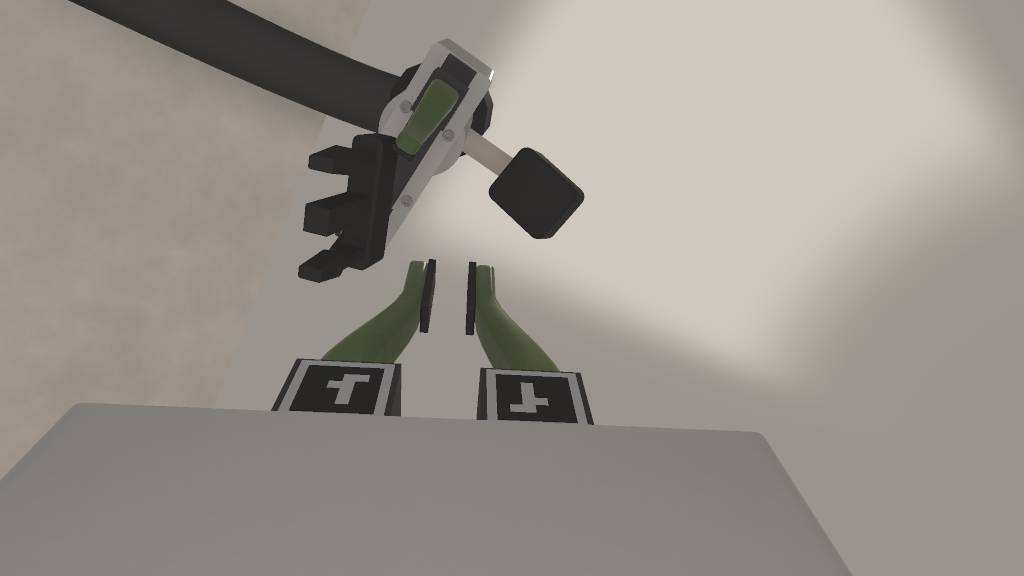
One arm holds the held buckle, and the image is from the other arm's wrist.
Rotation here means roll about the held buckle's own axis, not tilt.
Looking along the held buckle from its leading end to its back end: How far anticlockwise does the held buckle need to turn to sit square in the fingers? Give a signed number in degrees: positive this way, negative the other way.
-24
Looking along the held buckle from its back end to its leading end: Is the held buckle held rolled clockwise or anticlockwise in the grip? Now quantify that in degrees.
24° clockwise
